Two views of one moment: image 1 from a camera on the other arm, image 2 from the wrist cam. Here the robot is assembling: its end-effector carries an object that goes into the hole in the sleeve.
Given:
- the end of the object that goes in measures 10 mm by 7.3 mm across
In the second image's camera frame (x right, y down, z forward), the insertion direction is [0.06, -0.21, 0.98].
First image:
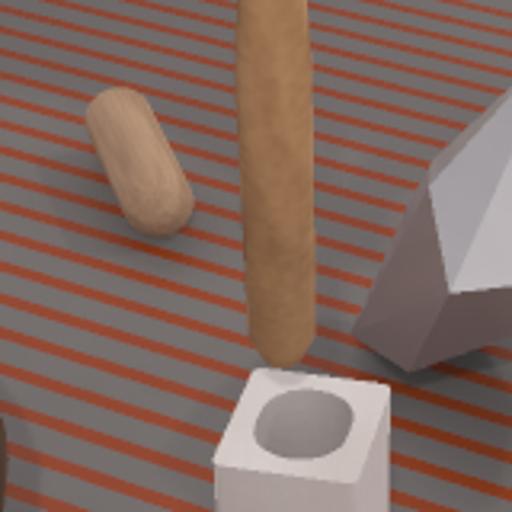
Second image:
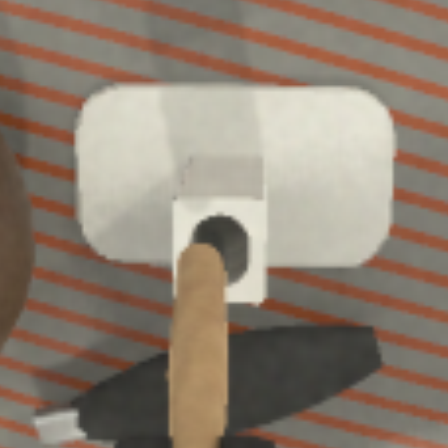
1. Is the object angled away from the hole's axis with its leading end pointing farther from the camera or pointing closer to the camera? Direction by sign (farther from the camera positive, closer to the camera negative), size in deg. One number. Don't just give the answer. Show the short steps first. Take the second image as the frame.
Leading end at (202, 259)
30 mm back along its center line: (198, 357)
If it were straight, that would be at (189, 322)
The difference has a component of 33.8 px farther from the camera
At about 6.74 px/mm, that's 33.8 / 6.74 = 5.0 mm
Its back end leans asin(5.0 / 30) = 10° that way, so its leading end points closer to the camera
Answer: -10
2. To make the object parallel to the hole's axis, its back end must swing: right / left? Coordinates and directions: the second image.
Left
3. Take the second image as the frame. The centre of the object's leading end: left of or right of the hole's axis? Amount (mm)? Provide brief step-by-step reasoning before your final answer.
Leading end at (202, 259), hole at (219, 251)
Gap along the axis ≈ 8.8 mm
Pushed straight in, it lands at (205, 244)
Its miss has a component of 15.4 px left
Scale that way ≈ 5.71 px/mm
Offset = 15.4 / 5.71 = 2.7 mm
Answer: Left, 2.7 mm
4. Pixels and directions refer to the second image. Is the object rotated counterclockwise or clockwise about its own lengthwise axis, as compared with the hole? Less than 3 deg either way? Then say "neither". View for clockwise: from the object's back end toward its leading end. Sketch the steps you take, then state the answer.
Across its leading end, its midline runs from (189, 262) to (214, 256)
Matched to the hole, that would run from (189, 259) to (215, 259)
So it's rolled about 14° counterclockwise
Answer: Counterclockwise
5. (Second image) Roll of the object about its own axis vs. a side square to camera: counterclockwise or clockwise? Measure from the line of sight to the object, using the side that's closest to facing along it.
Counterclockwise
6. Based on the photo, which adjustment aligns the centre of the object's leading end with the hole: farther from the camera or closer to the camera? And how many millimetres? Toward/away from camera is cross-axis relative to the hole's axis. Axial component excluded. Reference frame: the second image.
Farther, 0.8 mm
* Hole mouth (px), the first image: (303, 423)
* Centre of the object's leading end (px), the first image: (282, 349)
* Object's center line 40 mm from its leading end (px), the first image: (272, 40)
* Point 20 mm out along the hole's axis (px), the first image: (301, 269)
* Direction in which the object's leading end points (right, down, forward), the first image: [-0.04, 0.63, 0.78]
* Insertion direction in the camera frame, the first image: [-0.03, 0.76, 0.65]
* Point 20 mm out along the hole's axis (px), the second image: (214, 287)
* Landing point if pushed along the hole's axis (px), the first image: (284, 414)
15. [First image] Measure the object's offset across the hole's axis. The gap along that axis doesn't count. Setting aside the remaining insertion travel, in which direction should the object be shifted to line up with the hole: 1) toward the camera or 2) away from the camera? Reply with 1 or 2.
1
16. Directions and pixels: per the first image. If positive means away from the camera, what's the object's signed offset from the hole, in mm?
+1.8 mm
